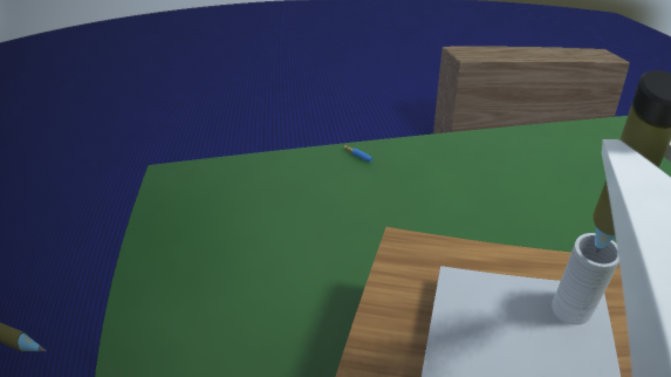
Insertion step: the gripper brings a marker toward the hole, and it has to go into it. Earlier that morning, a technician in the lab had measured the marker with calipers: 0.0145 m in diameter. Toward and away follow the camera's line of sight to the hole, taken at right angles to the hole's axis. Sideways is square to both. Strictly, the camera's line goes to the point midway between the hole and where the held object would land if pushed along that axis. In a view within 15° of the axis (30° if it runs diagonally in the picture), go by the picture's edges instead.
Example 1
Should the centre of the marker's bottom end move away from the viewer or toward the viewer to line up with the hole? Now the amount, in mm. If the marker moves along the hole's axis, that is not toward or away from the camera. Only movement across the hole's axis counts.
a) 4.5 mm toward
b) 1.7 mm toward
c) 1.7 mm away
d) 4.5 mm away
d
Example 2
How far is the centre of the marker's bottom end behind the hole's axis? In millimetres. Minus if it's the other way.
-4.5
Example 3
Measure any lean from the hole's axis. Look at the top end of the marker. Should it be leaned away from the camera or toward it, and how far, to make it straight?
Away from the camera, 20 degrees
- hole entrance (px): (598, 249)
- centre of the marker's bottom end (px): (596, 251)
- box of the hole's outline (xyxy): [578, 235, 617, 263]
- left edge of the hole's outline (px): (579, 241)
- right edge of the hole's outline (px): (617, 256)
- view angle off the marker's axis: 31°
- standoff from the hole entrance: 2.2 mm
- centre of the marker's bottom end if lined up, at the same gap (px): (600, 245)
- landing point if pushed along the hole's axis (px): (595, 255)
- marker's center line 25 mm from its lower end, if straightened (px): (615, 204)
